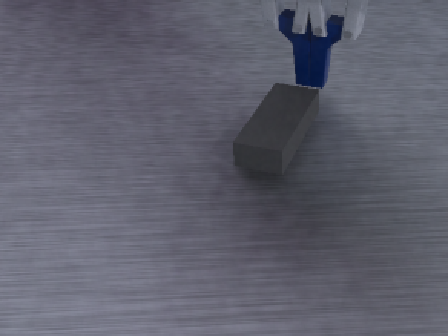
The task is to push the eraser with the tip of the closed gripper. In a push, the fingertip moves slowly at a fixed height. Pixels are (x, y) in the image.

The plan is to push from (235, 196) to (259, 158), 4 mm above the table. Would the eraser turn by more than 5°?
No.
